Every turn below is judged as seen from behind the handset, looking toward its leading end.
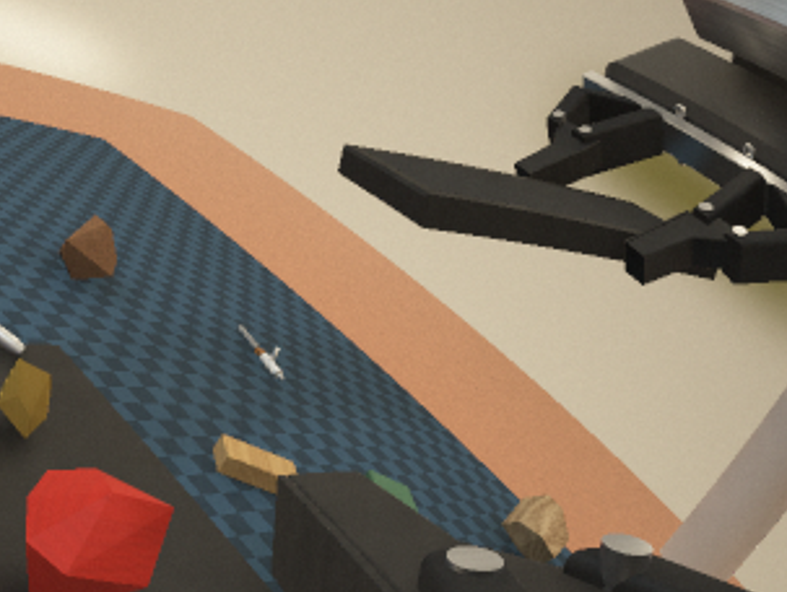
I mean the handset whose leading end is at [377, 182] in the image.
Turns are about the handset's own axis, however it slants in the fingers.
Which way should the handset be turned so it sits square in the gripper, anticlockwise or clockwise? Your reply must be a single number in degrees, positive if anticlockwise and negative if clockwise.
+5
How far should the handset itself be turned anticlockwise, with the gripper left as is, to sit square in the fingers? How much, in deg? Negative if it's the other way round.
+5
